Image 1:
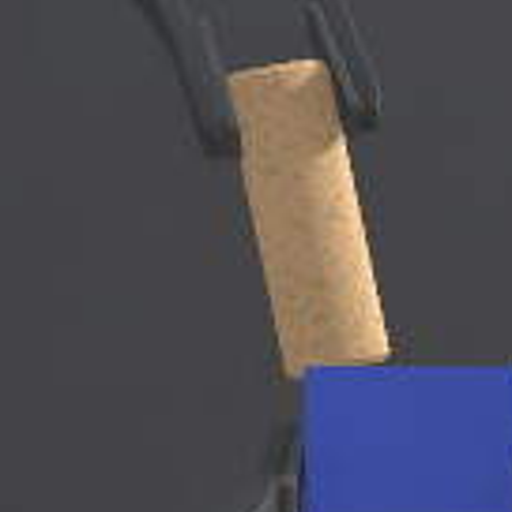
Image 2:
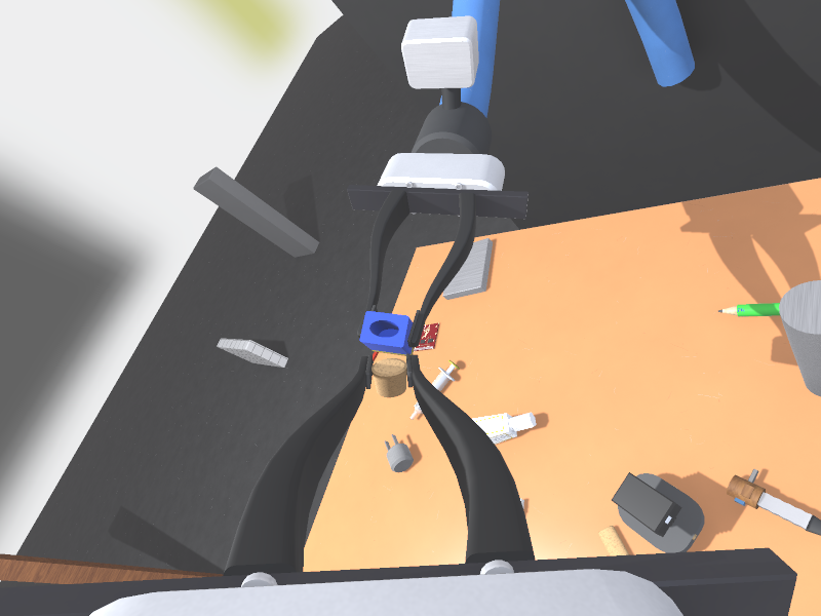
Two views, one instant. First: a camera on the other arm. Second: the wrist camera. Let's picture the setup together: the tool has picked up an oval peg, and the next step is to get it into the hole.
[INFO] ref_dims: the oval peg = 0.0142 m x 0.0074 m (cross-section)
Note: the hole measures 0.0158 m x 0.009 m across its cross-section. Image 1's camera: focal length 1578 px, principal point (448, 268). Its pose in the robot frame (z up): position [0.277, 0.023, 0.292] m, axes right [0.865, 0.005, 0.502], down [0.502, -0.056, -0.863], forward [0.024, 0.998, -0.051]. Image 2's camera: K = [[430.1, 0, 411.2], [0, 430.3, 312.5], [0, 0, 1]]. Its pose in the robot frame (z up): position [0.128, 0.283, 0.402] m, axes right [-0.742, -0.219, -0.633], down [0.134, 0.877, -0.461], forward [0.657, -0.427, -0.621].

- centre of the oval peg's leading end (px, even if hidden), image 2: (391, 390)
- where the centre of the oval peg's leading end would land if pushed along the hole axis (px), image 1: (339, 381)
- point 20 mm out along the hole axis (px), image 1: (416, 195)

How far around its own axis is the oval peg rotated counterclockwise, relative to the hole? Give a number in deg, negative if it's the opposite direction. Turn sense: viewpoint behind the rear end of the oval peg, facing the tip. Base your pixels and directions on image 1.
+19

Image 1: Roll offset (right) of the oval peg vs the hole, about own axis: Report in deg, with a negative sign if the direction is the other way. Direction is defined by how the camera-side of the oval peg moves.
+19
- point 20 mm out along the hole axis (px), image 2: (372, 317)

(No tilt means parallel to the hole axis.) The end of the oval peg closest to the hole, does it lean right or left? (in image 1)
It leans right.
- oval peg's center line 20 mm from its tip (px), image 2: (390, 379)

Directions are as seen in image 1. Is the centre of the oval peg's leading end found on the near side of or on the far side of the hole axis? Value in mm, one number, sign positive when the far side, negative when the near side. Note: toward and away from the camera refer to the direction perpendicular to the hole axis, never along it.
+30.6

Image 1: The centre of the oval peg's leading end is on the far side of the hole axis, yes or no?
yes
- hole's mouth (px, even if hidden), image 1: (415, 369)

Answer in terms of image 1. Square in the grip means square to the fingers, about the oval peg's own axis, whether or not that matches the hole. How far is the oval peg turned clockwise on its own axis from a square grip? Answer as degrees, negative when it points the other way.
-5
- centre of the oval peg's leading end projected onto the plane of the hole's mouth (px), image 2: (392, 390)
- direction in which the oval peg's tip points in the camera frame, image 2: [-0.02, 0.39, 0.92]
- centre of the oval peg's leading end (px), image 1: (339, 369)

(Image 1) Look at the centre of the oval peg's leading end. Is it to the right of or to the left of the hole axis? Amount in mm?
9.2 mm left

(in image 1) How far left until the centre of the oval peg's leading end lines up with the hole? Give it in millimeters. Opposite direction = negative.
-9.2
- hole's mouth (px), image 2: (384, 328)

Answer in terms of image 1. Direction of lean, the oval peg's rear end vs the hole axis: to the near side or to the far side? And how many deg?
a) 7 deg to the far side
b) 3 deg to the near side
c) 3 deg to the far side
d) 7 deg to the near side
d

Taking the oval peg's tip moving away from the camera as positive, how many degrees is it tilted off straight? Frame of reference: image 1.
7°
